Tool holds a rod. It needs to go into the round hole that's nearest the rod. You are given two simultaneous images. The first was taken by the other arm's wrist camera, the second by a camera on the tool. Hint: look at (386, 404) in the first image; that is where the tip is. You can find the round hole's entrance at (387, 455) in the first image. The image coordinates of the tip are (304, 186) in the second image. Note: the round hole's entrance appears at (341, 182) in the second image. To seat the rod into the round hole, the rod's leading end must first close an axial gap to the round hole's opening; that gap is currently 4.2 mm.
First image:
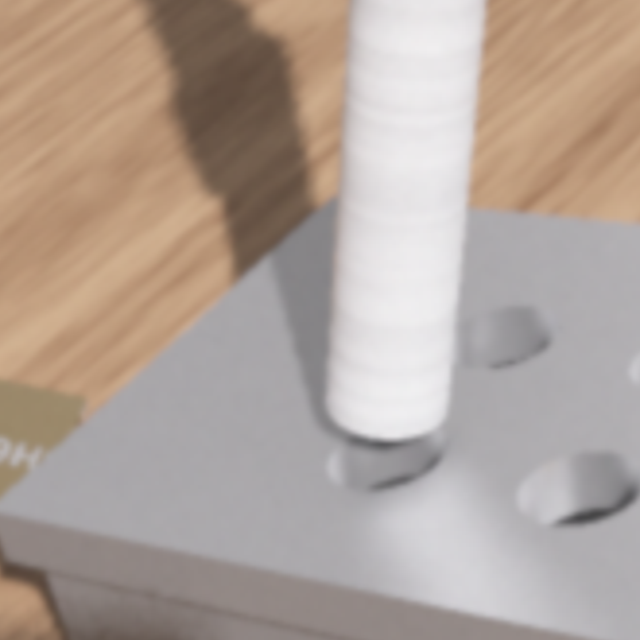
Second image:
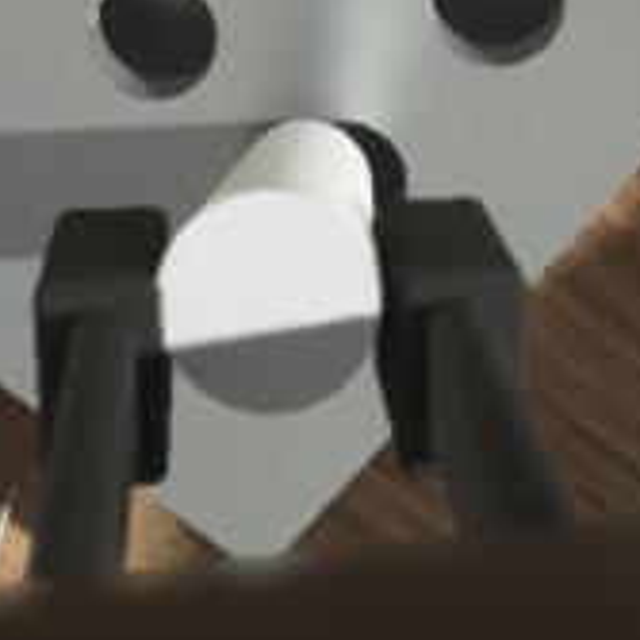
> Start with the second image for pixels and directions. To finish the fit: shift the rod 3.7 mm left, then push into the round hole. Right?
No. That move goes the wrong way. Tilt the rod's rear end 15.8 degrees to the far side, pivoting on its tip. Move the rod 3.7 mm right. Then guide it straight in.
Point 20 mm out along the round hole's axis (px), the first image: (348, 296)
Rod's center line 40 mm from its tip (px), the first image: (412, 56)
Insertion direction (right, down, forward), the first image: [0.25, 0.73, 0.64]
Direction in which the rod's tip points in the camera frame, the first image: [-0.02, 0.73, 0.68]
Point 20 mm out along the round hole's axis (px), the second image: (330, 256)
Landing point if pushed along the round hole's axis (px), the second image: (307, 172)
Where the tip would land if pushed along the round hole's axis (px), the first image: (394, 436)
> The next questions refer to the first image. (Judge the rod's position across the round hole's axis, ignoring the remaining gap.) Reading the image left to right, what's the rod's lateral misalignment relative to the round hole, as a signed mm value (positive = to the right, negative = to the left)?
+1.2 mm
